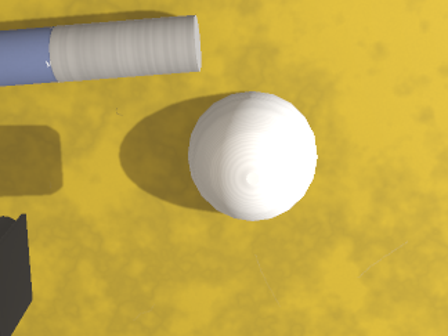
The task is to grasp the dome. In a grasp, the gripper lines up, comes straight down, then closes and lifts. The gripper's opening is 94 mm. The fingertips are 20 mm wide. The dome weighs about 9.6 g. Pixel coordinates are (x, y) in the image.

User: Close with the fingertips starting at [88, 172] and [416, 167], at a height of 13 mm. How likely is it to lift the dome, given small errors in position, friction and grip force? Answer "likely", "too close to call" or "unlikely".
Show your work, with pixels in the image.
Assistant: Way in: clear.
The fingers overlap it by 7 mm from their tips.
They meet a corner or a slope.
That's too steep for friction to hold.
Answer: unlikely
